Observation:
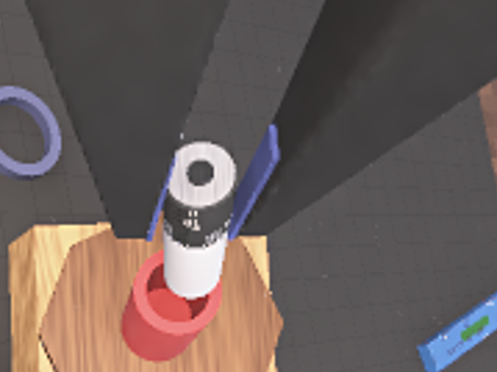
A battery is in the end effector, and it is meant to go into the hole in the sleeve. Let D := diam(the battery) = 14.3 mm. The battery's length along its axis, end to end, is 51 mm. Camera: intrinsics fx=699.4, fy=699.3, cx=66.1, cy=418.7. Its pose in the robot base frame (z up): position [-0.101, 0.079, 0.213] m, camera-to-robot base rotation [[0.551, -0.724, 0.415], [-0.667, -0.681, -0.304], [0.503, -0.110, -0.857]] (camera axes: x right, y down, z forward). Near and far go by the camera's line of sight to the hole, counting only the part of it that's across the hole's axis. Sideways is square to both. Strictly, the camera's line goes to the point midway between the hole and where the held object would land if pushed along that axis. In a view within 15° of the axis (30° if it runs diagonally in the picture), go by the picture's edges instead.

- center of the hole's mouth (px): (177, 290)
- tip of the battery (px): (191, 271)
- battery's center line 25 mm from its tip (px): (195, 230)
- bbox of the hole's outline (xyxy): [145, 259, 210, 322]
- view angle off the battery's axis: 21 deg
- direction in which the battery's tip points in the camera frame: [0.14, 0.16, 0.98]
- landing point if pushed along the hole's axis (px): (190, 275)
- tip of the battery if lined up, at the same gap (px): (179, 287)
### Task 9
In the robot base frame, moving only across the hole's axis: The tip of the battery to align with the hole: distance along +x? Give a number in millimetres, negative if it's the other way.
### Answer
-5.0
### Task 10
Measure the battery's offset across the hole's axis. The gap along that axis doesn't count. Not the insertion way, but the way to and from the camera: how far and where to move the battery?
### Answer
5.2 mm closer to the camera
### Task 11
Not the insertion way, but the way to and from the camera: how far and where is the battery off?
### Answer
5.2 mm too far from the camera
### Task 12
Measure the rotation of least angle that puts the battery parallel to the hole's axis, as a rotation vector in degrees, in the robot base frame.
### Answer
[9, 4, 2]
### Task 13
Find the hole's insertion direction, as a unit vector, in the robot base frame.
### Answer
[0.33, -0.37, -0.87]
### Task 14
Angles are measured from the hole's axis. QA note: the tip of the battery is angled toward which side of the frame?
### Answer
Right
